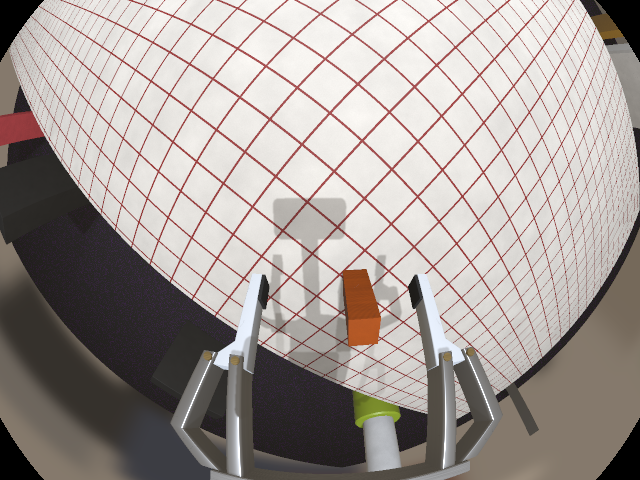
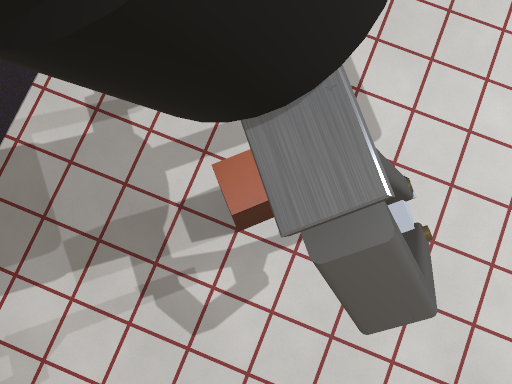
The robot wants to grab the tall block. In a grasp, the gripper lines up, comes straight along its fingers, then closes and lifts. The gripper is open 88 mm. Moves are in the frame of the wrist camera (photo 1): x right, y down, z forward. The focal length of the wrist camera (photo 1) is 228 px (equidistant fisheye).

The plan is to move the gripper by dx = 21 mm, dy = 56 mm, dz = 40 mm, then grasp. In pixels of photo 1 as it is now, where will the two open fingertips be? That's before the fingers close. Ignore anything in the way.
(306, 337) and (410, 334)

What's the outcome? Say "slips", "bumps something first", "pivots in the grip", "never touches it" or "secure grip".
secure grip
